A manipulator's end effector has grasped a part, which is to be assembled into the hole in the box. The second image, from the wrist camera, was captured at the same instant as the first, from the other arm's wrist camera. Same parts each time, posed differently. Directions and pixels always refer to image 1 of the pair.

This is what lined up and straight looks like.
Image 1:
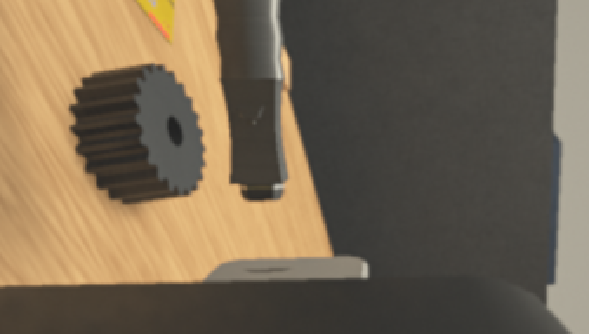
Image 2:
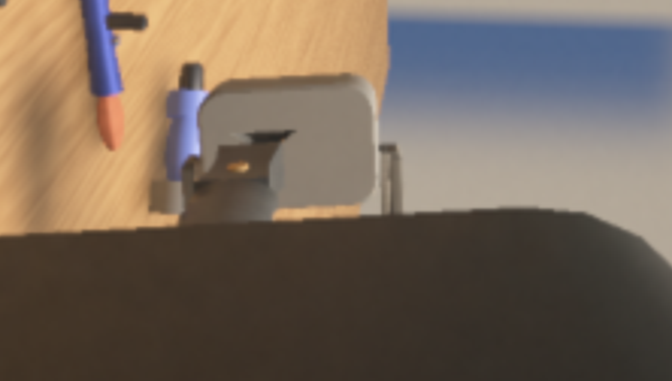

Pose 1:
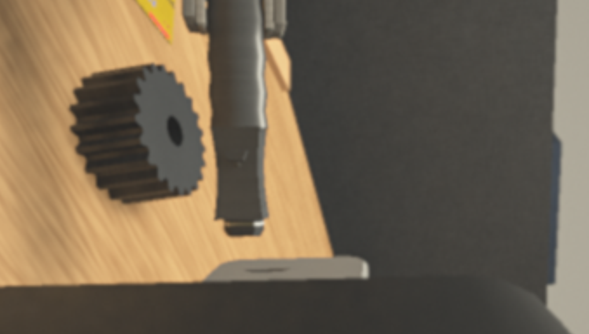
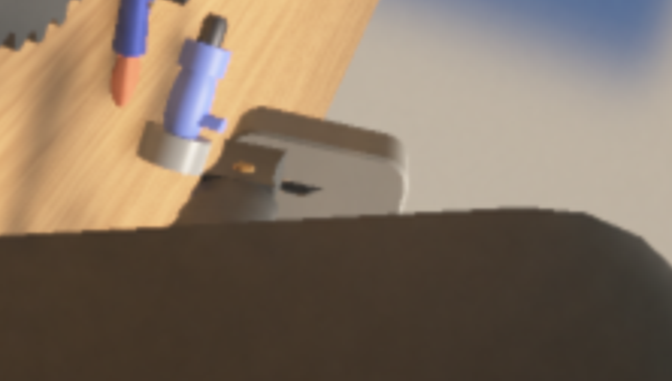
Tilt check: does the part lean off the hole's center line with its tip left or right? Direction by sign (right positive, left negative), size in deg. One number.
-2

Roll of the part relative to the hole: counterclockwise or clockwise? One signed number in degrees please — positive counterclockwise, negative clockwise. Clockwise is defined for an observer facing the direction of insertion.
+2

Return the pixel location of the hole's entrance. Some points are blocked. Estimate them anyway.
(267, 270)

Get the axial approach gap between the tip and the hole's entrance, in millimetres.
7.5 mm

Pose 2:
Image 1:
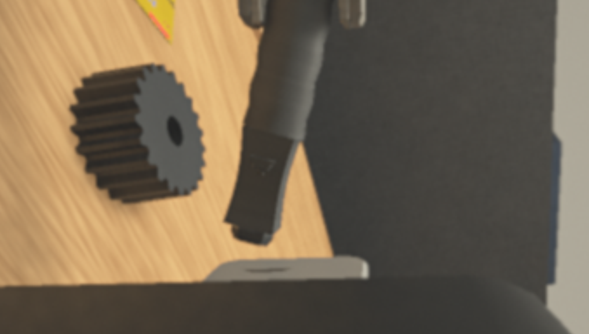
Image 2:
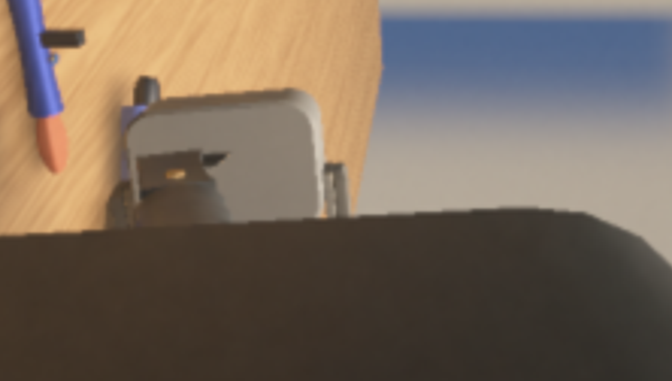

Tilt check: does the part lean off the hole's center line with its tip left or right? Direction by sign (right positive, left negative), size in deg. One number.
-16

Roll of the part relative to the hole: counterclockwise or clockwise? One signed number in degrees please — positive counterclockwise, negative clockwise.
-2

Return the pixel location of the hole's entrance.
(267, 270)

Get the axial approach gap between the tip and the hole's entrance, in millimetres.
7.7 mm

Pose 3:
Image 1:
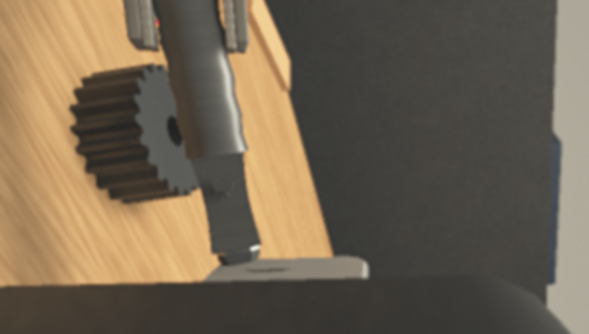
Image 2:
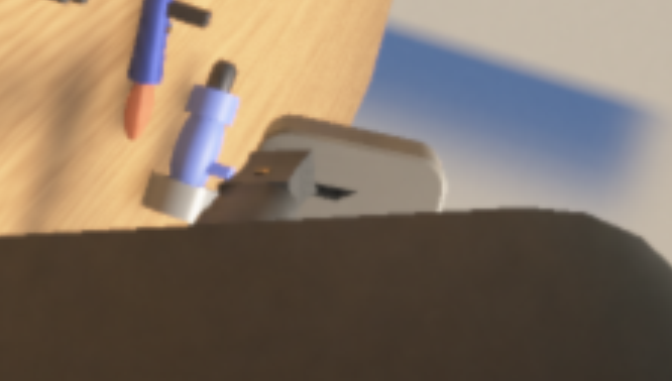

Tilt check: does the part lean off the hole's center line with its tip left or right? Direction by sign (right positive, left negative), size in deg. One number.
+6

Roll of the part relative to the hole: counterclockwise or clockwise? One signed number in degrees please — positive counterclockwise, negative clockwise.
+16

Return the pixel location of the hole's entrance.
(267, 270)

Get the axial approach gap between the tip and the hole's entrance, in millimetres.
0.7 mm
